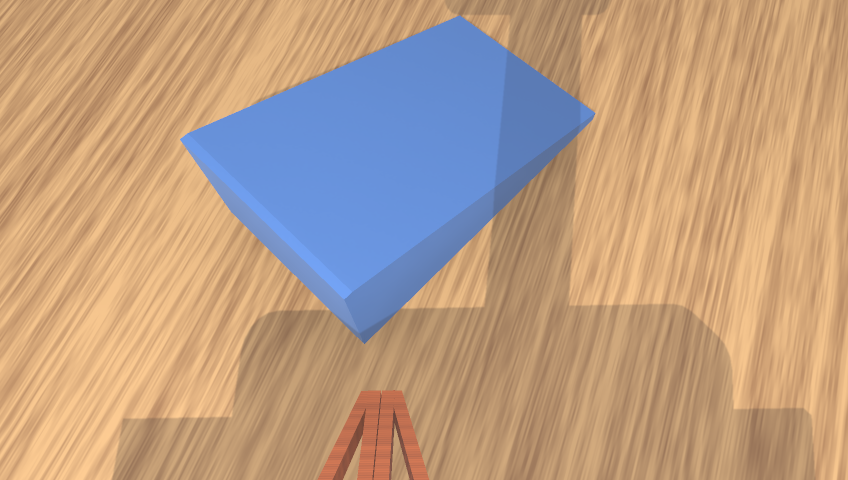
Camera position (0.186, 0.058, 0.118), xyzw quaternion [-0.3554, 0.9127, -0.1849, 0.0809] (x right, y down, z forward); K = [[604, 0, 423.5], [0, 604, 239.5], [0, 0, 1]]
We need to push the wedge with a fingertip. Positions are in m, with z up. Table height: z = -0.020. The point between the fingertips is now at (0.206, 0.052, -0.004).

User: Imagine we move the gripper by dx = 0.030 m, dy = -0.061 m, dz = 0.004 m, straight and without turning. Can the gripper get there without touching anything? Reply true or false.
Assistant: false
